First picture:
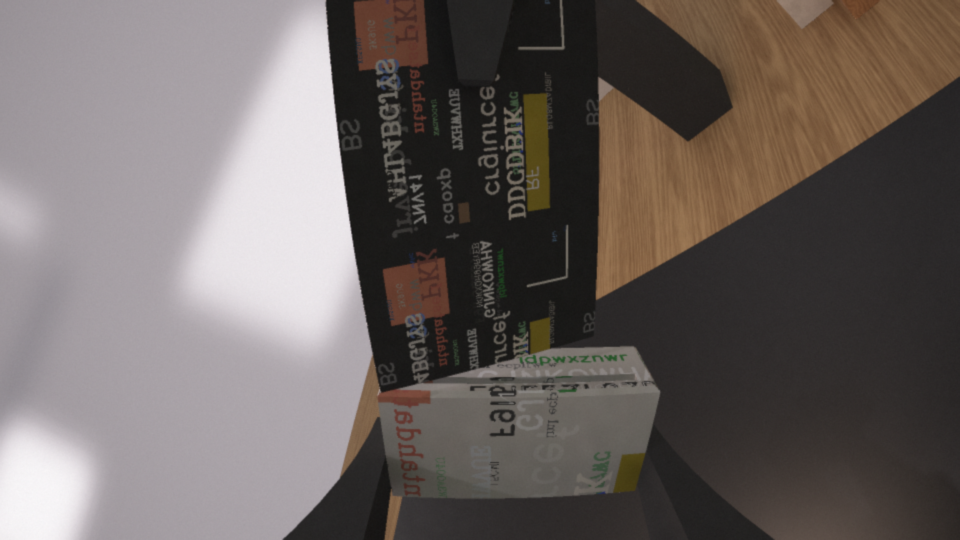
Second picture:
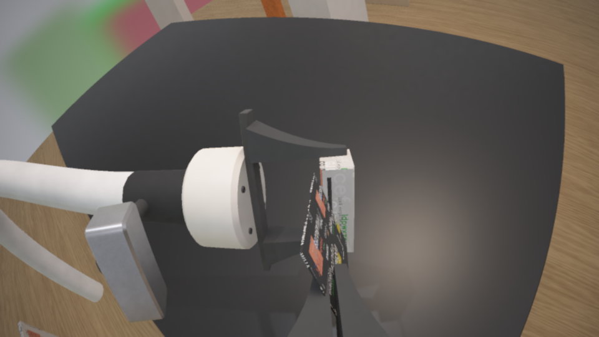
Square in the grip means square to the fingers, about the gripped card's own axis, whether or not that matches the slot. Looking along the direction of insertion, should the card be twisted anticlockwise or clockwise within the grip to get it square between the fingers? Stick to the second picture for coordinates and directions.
clockwise
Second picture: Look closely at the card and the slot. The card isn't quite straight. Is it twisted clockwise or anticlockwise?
anticlockwise
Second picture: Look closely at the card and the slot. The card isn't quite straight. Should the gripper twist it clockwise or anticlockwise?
clockwise
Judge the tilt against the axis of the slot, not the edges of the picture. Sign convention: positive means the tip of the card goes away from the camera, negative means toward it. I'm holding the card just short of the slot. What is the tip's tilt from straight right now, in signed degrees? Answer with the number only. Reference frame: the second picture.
3
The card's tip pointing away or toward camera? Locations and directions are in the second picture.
away
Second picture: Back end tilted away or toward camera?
toward
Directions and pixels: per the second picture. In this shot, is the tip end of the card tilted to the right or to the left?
It's tilted to the right.
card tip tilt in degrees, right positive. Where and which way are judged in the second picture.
2
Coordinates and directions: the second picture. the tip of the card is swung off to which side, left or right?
right
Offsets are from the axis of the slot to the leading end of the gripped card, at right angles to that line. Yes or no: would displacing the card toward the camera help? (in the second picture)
No
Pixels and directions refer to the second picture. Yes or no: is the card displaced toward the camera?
Yes
